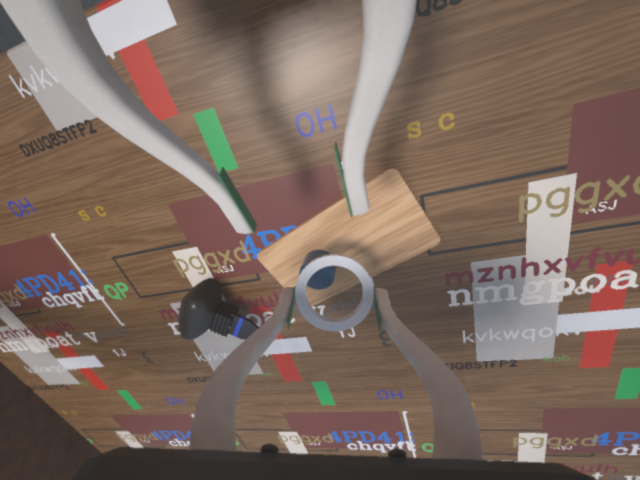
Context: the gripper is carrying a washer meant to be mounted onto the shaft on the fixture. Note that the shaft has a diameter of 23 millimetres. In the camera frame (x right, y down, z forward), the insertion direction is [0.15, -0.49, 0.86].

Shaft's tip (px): [316, 277]
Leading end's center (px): [334, 290]
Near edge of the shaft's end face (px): [318, 265]
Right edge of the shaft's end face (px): [330, 280]
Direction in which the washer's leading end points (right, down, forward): [0.04, -0.15, 0.99]
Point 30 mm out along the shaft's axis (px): [306, 309]
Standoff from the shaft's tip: 11.8 mm
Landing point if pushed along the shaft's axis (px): [336, 279]
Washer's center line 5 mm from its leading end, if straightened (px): [333, 296]

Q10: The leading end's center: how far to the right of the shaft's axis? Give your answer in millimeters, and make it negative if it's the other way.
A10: 12.7

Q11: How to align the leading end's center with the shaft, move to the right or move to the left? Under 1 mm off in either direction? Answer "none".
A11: Left

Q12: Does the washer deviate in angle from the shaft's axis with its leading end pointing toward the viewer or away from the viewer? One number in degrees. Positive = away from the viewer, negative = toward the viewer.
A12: 22

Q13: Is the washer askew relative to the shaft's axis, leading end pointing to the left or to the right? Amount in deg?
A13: 2 deg left
